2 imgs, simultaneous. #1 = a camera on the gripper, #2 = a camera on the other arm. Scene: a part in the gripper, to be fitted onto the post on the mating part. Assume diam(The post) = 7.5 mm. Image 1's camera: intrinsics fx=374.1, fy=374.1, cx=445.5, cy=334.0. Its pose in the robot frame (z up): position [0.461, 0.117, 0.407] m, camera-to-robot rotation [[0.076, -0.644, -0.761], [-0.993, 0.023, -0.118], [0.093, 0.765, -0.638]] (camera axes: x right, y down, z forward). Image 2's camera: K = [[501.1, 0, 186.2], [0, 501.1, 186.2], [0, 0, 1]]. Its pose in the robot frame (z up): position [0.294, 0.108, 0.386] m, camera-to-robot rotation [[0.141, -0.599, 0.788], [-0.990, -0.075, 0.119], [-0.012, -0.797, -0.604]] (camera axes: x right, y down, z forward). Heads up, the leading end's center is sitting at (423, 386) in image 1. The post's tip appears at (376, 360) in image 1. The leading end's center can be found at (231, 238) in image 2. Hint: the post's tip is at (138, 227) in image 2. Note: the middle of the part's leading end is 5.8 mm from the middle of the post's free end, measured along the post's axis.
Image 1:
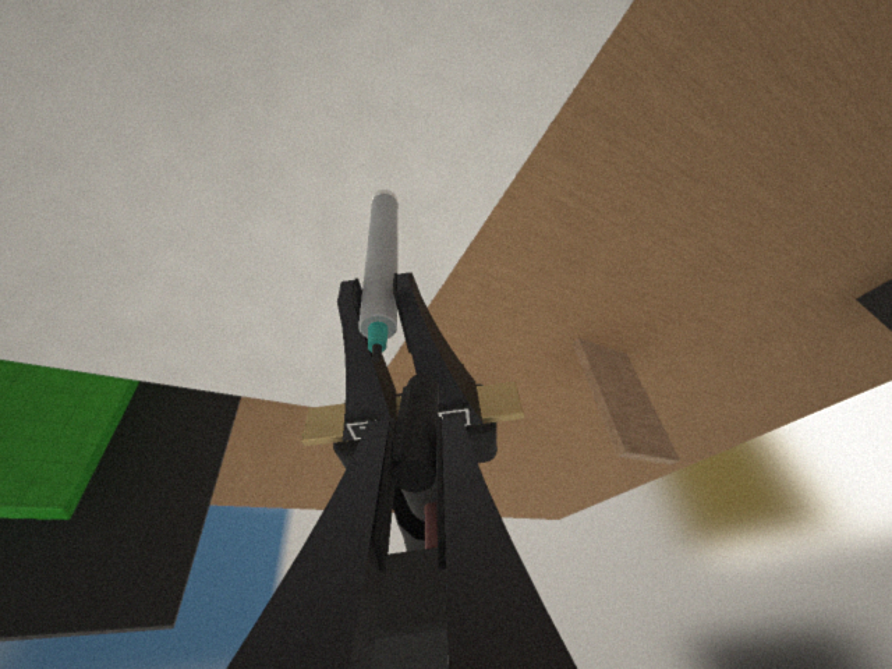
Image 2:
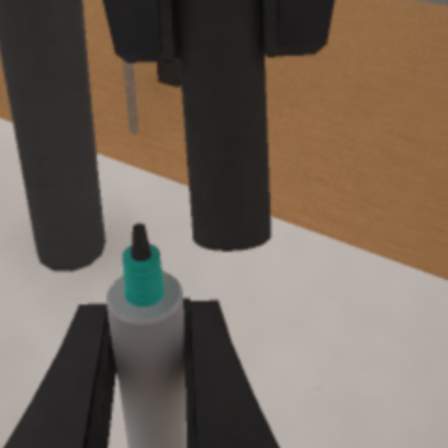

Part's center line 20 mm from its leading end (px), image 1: (419, 423)
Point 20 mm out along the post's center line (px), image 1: (373, 410)
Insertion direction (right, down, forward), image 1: [-0.09, -0.72, 0.69]
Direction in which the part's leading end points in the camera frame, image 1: [0.00, -0.44, 0.90]
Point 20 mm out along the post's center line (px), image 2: (129, 119)
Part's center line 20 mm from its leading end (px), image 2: (224, 99)
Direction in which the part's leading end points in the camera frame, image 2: [0.07, 0.97, 0.22]
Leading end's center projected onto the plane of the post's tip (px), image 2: (230, 268)
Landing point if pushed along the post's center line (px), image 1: (422, 373)

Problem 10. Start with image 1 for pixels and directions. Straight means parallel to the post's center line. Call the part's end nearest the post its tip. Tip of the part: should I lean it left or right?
Left.

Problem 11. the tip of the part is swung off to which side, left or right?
right

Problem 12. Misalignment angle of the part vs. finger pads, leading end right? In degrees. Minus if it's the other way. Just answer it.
1.9

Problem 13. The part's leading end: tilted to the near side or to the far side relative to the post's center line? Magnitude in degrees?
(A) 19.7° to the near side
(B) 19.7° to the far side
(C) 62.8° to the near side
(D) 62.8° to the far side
B

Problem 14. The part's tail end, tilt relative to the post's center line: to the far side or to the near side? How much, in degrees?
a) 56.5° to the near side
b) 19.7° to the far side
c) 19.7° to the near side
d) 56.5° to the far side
c

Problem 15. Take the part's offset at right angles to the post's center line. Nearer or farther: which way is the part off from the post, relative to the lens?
Farther

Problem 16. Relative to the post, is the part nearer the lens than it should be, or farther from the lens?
Farther
